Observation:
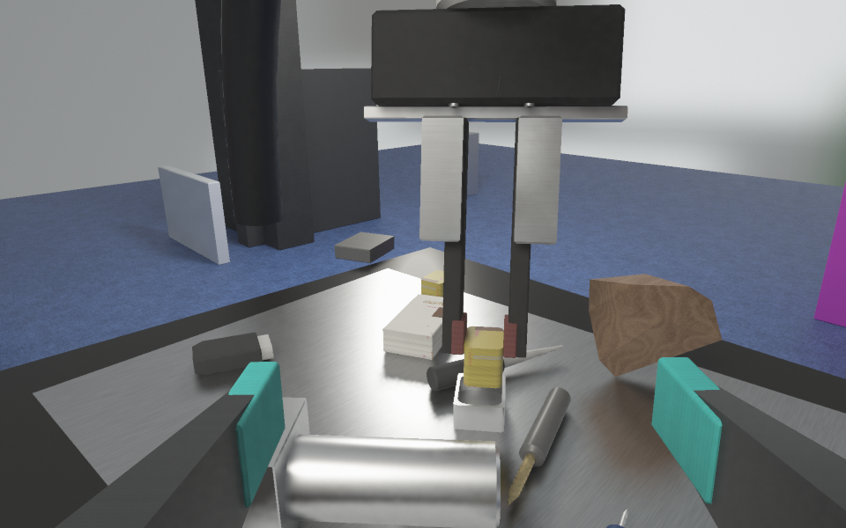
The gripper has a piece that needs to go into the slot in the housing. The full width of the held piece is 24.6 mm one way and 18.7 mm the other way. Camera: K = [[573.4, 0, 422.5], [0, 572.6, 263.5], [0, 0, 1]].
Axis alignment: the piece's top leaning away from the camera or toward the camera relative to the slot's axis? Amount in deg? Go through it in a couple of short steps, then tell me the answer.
Bottom at (483, 374)
20 mm back along its center line: (484, 338)
If it were straight, that would be at (484, 339)
The difference has a component of 0.2 px away from the camera
At about 0.92 px/mm, that's 0.2 / 0.92 = 0.2 mm
Its top leans asin(0.2 / 20) = 1° that way, so its bottom points toward the camera
Answer: Away, 1°

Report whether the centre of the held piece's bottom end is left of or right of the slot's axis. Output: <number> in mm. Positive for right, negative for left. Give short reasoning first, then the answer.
Bottom at (483, 374), slot at (480, 389)
Gap along the axis ≈ 8.1 mm
Pushed straight in, it lands at (483, 388)
Its miss has a component of 2.6 px right
Scale that way ≈ 1.99 px/mm
Offset = 2.6 / 1.99 = 1.3 mm
Answer: +1.3
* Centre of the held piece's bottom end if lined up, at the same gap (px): (480, 375)
